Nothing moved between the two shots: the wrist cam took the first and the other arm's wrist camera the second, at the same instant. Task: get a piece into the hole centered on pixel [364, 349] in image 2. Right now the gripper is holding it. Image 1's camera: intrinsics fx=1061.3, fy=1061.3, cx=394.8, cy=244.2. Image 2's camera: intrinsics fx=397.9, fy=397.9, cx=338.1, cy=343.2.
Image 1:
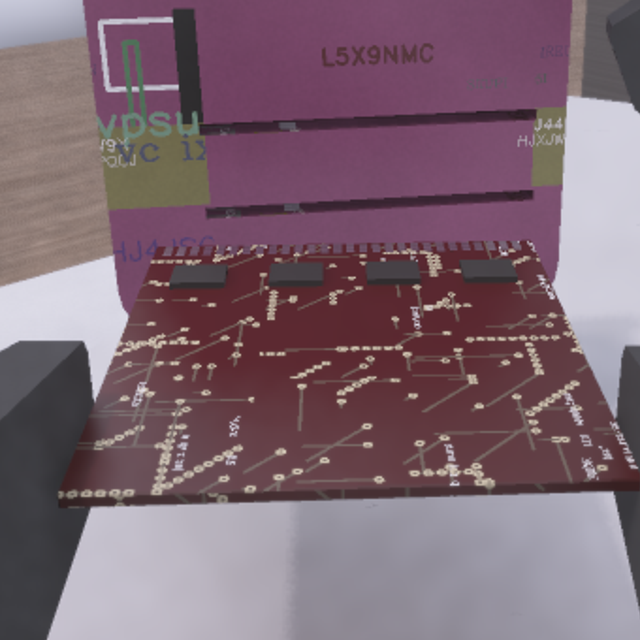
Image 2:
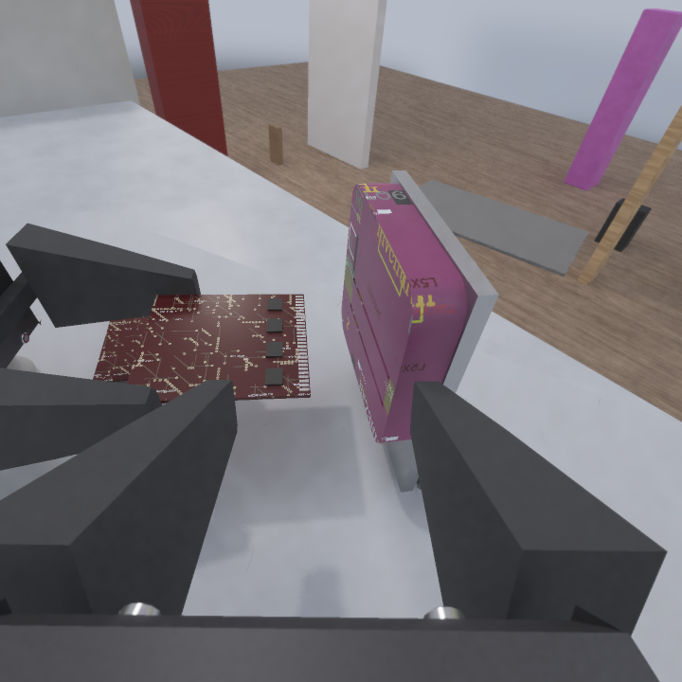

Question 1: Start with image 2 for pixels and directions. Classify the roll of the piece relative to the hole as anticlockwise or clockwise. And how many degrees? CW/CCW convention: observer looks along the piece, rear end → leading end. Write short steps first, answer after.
Across its leading end, its midline runs from (303, 296) to (310, 394)
Matched to the hole, that would run from (303, 297) to (310, 393)
So it's rolled about 1° clockwise
Final answer: Clockwise, 1°

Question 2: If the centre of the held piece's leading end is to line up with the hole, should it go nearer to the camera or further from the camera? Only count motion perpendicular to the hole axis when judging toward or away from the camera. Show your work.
Image 2: leading end at (306, 339), hole at (364, 349)
Image 1: leading end at (345, 247), hole at (372, 204)
Let g be the gap along the axis, d the offset away from image 2's camera, and s the offset downward in image 2
s ≈ -6.1 mm
In image 2 it looks 23.7 mm out along the axis: 0.97 g + 0.24 d = 23.7
In image 1 it looks -6.2 mm across the axis (right is positive): -0.87 d + 0.49 s = -6.2
Solving: g = 23.5 mm, d = 3.7 mm
Final answer: Nearer

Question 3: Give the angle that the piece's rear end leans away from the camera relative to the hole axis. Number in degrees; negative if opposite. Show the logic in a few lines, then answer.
If it were straight, the piece would be seen about 84° from end-on
It's seen about 87° from end-on
Its rear end leans 87 - 84 = 3° further from the camera, so its leading end points nearer to the camera
Final answer: 3

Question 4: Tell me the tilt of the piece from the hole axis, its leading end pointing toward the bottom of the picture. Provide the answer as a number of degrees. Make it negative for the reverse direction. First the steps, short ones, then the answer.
Leading end at (306, 339)
50 mm back along its center line: (182, 342)
If it were straight, that would be at (181, 349)
The difference has a component of 7.7 px toward the top of the picture
At about 2.51 px/mm, that's 7.7 / 2.51 = 3.1 mm
Its rear end leans asin(3.1 / 50) = 4° that way, so its leading end points toward the bottom of the picture
Final answer: 4

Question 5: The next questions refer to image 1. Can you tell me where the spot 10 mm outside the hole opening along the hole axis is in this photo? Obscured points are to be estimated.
(379, 224)

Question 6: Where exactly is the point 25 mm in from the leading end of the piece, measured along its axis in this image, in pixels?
(348, 317)

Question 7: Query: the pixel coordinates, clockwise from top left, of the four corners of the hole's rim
(208, 207), (531, 189), (530, 200), (209, 218)

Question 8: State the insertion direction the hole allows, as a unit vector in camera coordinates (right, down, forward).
[-0.13, -0.38, 0.92]

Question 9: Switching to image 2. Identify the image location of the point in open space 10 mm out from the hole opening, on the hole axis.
(341, 351)

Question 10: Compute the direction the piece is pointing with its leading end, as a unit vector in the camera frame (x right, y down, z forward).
[0.99, -0.02, 0.13]

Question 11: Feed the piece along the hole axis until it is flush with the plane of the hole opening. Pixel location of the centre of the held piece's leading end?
(361, 335)

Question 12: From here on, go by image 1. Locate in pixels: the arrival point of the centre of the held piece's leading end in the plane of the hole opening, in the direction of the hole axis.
(333, 197)
